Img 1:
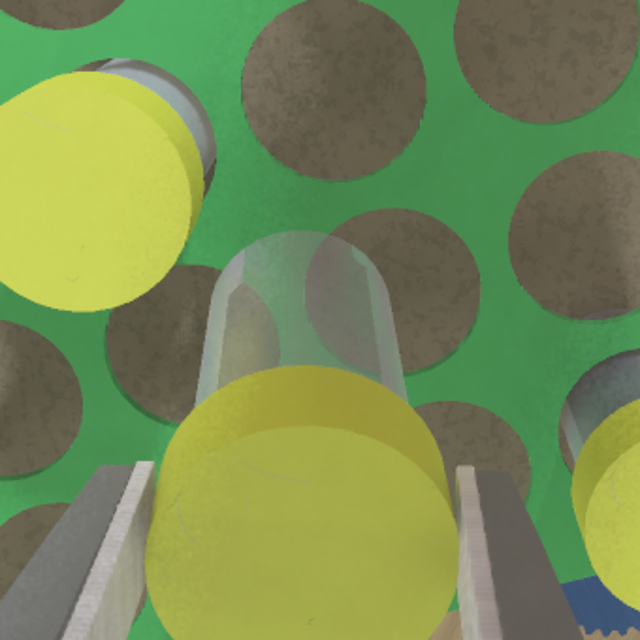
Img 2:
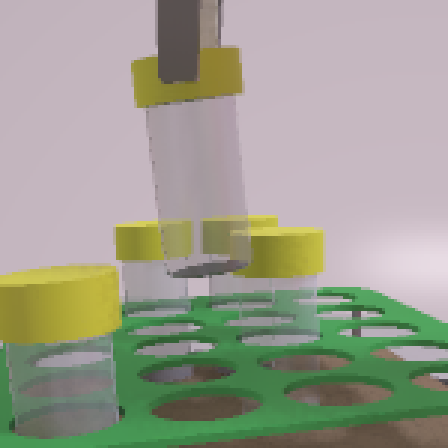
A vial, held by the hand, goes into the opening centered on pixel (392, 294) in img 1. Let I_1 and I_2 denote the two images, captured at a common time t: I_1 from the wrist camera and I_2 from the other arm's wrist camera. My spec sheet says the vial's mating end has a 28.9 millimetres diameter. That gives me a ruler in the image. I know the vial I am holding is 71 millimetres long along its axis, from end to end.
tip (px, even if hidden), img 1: (300, 312)
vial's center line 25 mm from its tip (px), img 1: (301, 381)
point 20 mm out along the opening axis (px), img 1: (394, 329)
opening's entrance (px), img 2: (188, 370)
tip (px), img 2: (210, 268)
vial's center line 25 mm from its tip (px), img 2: (200, 194)
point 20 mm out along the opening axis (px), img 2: (185, 308)
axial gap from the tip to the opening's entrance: 3.04 cm
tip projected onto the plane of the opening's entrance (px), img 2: (214, 358)
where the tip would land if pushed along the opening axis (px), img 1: (310, 261)
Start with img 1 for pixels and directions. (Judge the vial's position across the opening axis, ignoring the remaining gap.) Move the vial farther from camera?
Yes
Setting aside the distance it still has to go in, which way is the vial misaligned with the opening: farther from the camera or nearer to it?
Nearer
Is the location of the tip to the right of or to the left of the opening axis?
left
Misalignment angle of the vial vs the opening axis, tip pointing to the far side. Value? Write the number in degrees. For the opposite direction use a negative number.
-5
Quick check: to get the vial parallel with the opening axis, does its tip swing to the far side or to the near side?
far side
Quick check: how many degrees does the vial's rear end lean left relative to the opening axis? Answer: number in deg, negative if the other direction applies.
-4
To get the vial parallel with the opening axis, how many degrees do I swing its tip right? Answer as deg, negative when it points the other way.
4
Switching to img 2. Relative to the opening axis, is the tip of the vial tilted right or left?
right
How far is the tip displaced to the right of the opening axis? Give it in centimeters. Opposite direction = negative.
0.86
